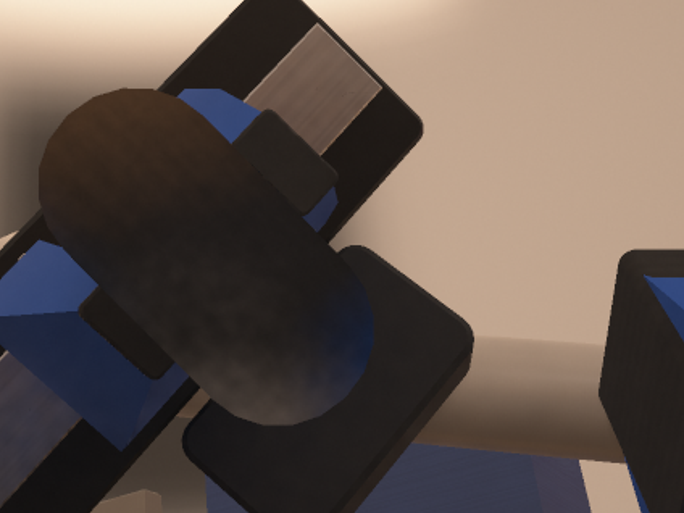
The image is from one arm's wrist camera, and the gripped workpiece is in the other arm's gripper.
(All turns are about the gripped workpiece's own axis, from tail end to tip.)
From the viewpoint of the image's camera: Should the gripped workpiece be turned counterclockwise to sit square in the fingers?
Yes
